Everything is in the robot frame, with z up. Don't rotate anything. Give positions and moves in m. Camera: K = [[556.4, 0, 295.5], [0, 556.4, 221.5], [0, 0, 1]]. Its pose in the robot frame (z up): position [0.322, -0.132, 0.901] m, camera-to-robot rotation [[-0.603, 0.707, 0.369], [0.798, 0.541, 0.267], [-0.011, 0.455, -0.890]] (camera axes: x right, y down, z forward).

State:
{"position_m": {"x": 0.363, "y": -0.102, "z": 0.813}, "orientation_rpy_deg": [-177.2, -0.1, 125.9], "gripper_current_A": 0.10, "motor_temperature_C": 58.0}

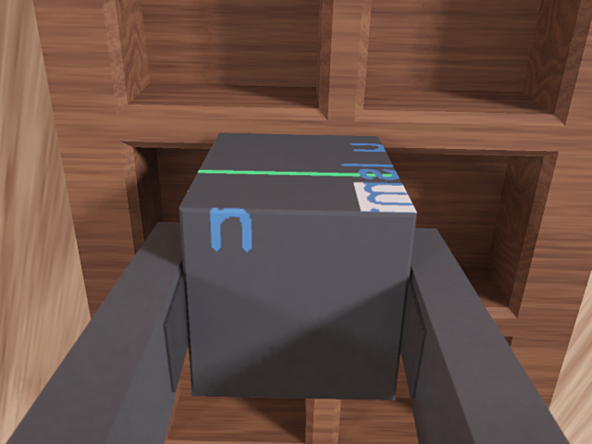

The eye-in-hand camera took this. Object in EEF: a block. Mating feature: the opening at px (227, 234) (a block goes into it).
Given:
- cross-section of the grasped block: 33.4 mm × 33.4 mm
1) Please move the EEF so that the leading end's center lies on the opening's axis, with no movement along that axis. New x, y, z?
{"x": 0.380, "y": -0.110, "z": 0.813}
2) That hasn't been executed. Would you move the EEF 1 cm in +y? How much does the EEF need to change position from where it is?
{"x": 0.000, "y": 0.010, "z": 0.000}
